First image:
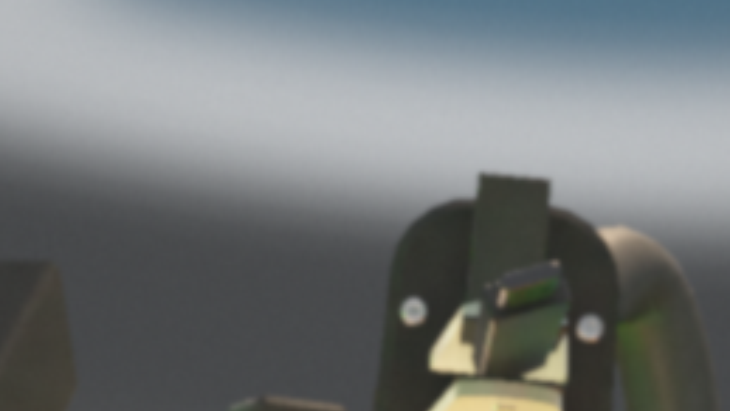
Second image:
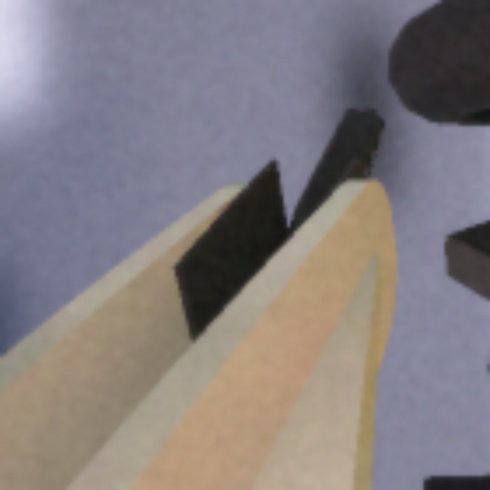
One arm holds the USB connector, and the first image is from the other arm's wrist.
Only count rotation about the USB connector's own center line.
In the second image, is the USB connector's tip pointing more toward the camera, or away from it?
Away
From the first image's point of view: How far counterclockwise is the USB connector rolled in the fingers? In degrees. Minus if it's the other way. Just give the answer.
22
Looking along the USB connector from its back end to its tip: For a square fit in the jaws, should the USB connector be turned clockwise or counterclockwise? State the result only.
Counterclockwise
